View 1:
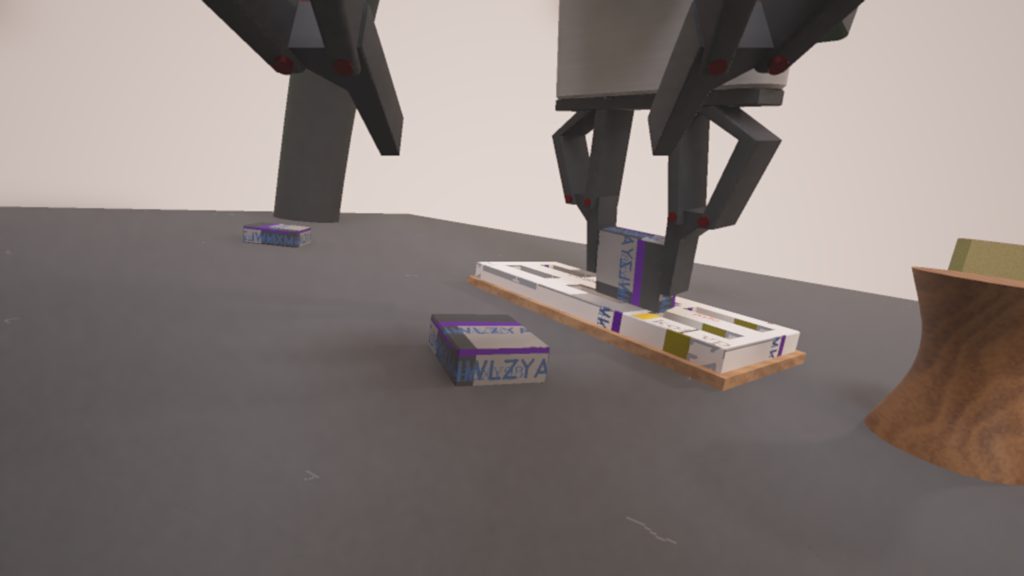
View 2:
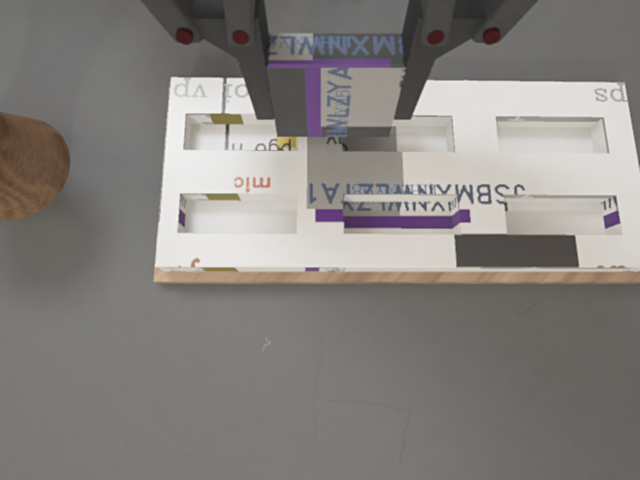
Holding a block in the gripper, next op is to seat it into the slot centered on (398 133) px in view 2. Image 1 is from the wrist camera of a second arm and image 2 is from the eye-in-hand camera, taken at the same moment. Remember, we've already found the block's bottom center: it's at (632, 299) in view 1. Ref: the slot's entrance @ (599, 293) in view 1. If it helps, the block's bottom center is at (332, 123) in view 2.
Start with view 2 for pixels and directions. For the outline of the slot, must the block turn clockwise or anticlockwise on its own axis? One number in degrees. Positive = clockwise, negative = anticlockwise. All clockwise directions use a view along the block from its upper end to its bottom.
0
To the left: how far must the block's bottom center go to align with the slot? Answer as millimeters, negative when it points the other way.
-25.4
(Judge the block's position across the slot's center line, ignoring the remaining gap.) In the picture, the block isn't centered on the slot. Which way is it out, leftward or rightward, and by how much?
Leftward, 25.4 mm
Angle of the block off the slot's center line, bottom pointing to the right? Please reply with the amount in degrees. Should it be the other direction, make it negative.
4
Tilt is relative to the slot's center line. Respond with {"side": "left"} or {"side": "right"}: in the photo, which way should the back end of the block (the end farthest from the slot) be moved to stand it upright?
{"side": "right"}
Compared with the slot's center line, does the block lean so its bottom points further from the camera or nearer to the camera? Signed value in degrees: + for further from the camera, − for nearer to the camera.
-9
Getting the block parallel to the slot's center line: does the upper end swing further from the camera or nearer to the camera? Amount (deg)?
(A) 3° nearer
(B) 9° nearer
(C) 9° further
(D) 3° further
B
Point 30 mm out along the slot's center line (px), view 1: (607, 242)
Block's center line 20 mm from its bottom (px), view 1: (636, 264)
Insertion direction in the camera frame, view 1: [-0.12, 0.97, 0.21]
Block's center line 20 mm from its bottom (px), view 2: (334, 86)
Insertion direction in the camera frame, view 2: [-0.03, 0.22, 0.98]
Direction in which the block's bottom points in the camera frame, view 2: [0.00, 0.38, 0.93]
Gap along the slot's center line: 2.8 mm
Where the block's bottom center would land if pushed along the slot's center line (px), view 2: (332, 126)
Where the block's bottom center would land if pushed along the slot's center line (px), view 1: (631, 304)
